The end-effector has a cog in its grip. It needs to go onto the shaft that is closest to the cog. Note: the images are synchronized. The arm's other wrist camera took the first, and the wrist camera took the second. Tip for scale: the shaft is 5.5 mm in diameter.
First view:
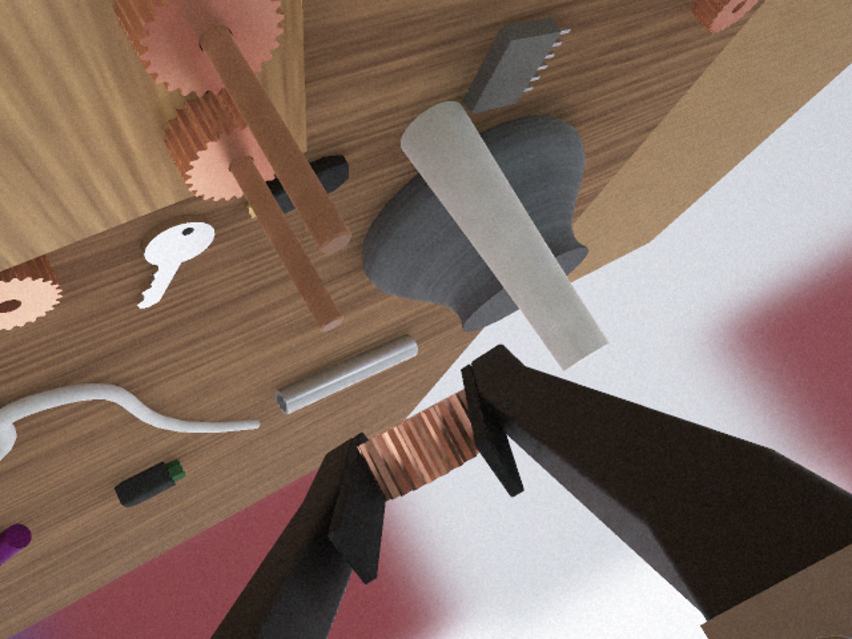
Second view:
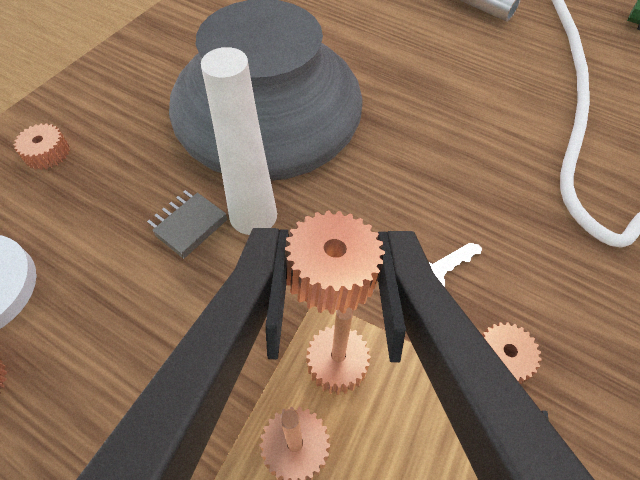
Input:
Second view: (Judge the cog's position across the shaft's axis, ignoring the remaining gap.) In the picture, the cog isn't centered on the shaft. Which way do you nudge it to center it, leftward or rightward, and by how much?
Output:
Rightward, 5 mm
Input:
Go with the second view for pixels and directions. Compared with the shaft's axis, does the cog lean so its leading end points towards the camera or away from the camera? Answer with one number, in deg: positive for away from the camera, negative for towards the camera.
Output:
-6
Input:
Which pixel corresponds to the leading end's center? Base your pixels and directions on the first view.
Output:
(414,415)
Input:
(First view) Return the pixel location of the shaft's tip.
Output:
(332,325)
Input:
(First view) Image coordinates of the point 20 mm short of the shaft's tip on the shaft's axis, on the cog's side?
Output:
(379,407)
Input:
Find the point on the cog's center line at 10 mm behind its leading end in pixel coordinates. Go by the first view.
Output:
(438,460)
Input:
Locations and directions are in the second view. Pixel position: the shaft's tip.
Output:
(344,311)
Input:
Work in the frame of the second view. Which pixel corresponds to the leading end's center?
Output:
(330,273)
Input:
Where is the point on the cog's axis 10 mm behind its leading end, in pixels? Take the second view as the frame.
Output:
(334,251)
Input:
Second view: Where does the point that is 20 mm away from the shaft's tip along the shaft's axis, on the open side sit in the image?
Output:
(348,283)
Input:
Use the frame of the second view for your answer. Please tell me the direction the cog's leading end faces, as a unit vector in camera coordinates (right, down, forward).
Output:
[-0.07, 0.61, 0.79]
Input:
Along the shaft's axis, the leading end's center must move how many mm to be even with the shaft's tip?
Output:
25 mm
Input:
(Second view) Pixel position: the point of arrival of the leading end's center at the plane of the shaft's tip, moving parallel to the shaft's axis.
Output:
(328,309)
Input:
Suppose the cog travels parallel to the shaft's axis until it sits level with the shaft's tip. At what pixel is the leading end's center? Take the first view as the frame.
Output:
(353,311)
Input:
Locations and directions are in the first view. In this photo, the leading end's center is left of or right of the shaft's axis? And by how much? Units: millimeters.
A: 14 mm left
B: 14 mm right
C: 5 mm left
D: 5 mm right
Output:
D
